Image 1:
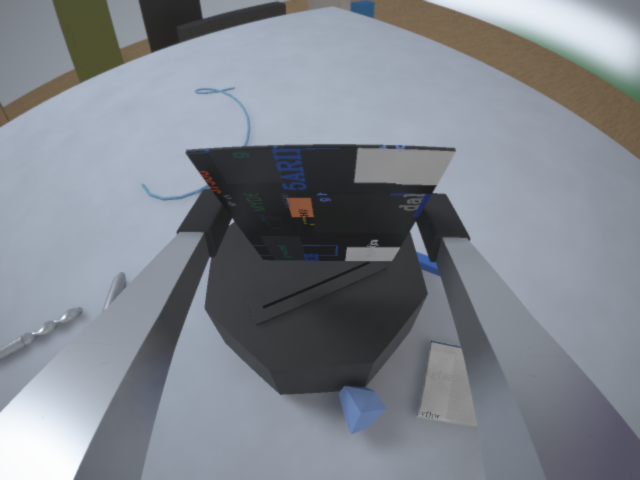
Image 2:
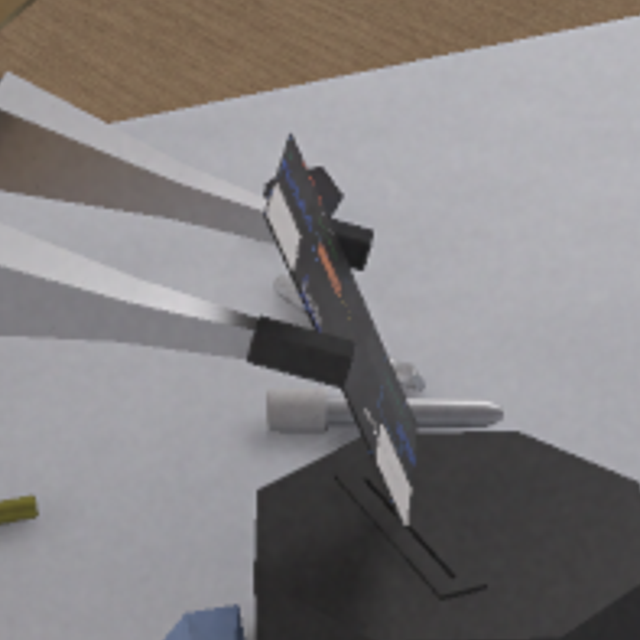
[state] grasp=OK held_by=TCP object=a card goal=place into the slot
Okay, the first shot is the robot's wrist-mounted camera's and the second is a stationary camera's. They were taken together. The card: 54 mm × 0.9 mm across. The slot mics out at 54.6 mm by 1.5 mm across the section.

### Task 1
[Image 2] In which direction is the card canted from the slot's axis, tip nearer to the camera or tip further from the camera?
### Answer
Nearer
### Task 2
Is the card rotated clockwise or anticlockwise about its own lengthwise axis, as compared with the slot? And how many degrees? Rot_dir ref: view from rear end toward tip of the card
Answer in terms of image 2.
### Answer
28° clockwise
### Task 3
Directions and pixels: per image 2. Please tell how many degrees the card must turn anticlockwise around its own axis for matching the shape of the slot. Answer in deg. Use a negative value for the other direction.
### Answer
28
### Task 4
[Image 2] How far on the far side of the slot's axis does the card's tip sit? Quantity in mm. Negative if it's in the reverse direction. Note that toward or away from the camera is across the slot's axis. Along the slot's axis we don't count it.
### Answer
-4.0
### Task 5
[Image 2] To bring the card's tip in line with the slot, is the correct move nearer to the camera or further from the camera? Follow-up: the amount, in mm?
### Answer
4.0 mm further
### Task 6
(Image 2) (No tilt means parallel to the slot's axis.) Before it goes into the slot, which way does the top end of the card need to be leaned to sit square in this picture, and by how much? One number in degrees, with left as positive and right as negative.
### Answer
-22°
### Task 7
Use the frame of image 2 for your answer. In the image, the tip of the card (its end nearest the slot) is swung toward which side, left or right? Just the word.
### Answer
right
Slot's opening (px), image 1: [318, 284]
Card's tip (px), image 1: [327, 260]
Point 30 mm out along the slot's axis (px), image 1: [317, 242]
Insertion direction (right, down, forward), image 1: [0.02, 0.64, 0.77]
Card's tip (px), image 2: [411, 474]
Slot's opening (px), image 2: [407, 526]
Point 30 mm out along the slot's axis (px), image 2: [408, 423]
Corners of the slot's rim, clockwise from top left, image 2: [363, 480], [368, 479], [455, 576], [450, 577]
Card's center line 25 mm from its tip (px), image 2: [374, 390]
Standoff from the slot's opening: 17.5 mm
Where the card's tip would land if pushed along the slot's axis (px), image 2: [410, 534]
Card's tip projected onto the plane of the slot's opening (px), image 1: [327, 282]
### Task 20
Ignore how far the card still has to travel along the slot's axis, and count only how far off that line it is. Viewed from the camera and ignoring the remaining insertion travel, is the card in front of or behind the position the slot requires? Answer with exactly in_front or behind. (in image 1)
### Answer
behind
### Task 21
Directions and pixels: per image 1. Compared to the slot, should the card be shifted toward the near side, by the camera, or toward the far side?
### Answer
Toward the near side, 0.9 mm.
